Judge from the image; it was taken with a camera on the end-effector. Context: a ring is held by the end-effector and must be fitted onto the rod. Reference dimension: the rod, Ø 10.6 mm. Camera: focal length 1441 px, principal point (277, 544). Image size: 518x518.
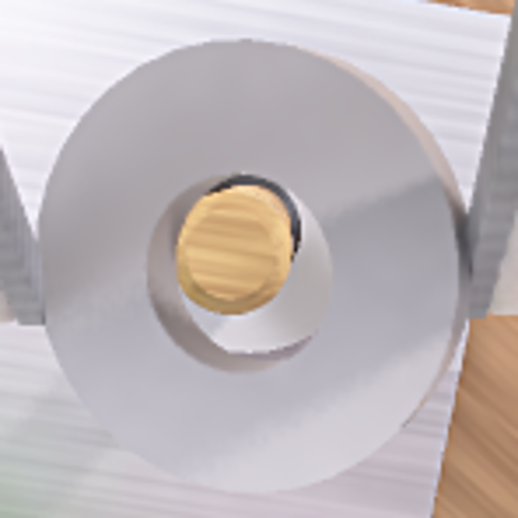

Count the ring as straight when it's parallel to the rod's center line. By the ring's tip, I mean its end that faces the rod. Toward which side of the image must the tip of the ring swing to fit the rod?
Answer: Left
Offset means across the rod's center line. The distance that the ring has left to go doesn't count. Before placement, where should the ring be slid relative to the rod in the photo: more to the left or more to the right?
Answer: It should be slid more to the left.
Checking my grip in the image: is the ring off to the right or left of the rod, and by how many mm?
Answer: Right, 3.3 mm
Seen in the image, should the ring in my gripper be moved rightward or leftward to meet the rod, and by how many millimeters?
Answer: Leftward, 3.3 mm
